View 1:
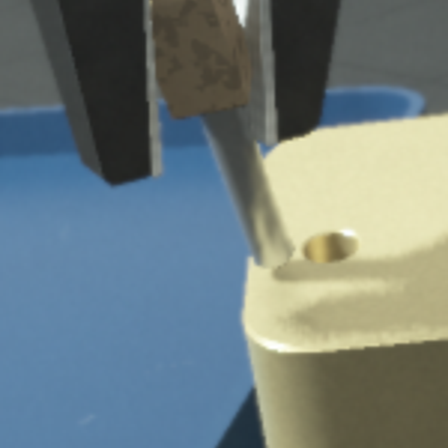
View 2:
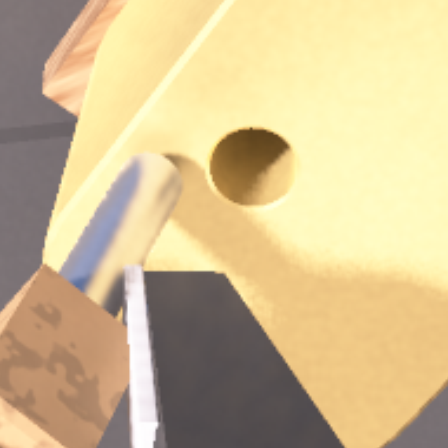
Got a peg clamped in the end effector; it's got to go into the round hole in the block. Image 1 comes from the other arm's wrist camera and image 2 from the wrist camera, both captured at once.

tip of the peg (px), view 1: (275, 258)
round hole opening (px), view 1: (331, 245)
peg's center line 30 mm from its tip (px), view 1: (183, 8)
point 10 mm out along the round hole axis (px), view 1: (317, 159)
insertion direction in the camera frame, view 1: [0.14, 0.89, 0.43]
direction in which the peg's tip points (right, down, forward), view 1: [0.27, 0.81, 0.52]
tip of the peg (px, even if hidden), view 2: (153, 178)
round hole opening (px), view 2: (253, 169)
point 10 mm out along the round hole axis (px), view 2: (247, 239)
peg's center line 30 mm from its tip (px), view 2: (9, 431)
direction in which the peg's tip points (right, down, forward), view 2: [0.30, -0.49, 0.82]
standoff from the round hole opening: 1 mm
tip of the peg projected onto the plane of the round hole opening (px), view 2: (154, 168)
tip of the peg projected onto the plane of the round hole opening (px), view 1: (278, 271)
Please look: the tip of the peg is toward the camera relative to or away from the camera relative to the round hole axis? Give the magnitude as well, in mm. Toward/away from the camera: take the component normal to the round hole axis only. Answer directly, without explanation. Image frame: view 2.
away, 1 mm
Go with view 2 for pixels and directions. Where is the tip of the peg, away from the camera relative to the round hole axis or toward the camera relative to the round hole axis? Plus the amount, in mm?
away, 1 mm
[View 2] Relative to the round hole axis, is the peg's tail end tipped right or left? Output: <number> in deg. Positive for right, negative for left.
-10
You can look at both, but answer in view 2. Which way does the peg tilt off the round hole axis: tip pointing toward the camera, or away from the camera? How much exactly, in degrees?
toward, 3°
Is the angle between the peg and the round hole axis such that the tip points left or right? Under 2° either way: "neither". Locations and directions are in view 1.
right
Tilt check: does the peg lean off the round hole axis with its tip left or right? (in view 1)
right
